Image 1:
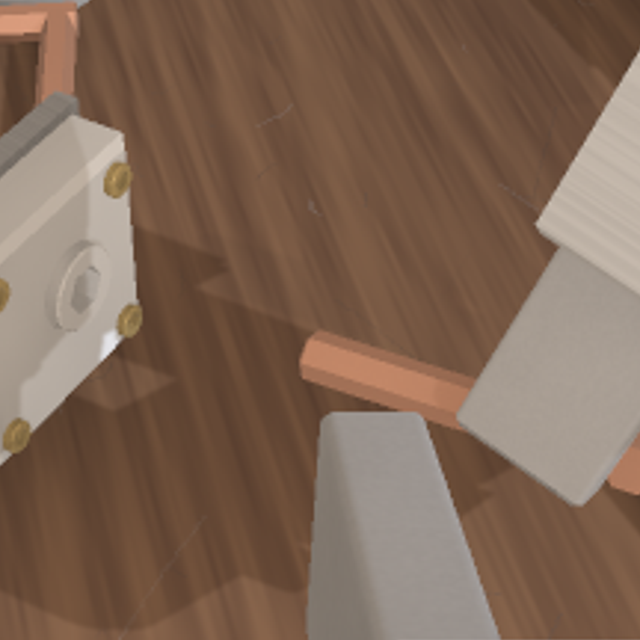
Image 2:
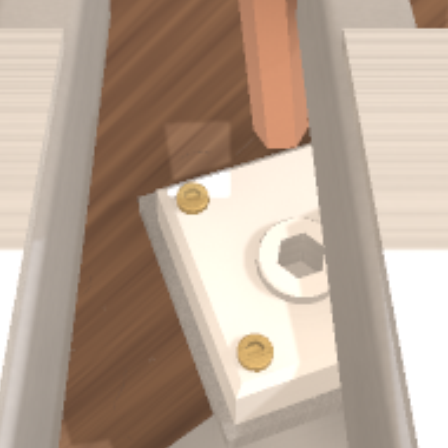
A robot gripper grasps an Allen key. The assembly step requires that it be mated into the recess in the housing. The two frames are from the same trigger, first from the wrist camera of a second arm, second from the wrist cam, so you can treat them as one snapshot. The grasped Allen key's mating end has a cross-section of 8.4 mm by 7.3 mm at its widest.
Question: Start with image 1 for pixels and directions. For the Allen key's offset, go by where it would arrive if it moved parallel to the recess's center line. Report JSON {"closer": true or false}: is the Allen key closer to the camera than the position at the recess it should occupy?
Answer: {"closer": false}
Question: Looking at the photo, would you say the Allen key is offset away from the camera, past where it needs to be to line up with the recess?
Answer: Yes
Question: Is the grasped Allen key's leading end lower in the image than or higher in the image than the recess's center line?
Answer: Higher
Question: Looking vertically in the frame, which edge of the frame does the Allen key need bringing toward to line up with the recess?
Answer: The bottom edge
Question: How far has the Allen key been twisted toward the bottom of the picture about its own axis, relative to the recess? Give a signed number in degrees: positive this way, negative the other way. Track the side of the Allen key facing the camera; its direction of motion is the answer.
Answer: -20
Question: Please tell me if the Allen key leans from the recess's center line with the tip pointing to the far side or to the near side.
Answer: Near side
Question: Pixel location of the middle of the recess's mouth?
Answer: (85, 289)
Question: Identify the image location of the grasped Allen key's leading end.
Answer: (308, 353)
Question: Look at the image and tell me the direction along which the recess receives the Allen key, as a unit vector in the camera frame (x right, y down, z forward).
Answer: [-0.82, -0.39, 0.43]
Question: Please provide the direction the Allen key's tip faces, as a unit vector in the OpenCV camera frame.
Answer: [-0.87, -0.33, 0.37]
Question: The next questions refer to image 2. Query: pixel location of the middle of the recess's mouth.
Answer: (301, 255)
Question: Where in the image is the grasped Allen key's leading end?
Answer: (281, 129)
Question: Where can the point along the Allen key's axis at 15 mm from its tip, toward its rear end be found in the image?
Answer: (276, 71)
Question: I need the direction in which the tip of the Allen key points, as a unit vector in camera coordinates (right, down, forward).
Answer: [0.10, 0.68, 0.73]
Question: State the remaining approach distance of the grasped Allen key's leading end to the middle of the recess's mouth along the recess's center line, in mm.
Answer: 40.7 mm
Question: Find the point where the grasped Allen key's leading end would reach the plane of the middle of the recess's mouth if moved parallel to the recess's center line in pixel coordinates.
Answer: (270, 263)
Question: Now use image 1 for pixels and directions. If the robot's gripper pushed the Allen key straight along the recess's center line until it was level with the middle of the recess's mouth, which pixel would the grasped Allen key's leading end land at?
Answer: (105, 271)
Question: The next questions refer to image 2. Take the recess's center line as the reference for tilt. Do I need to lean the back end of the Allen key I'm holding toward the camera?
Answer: No.
